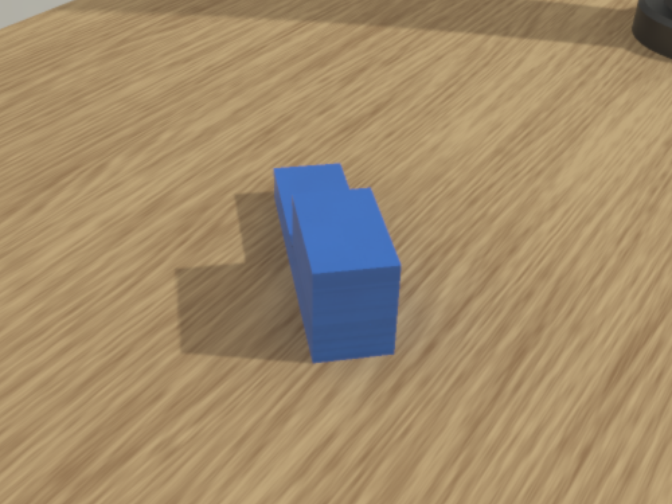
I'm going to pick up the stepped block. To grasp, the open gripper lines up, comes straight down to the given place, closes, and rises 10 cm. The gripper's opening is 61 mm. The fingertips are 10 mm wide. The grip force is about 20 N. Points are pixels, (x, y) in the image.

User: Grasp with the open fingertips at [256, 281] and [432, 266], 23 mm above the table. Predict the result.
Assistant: It's held firmly, and lifts cleanly.
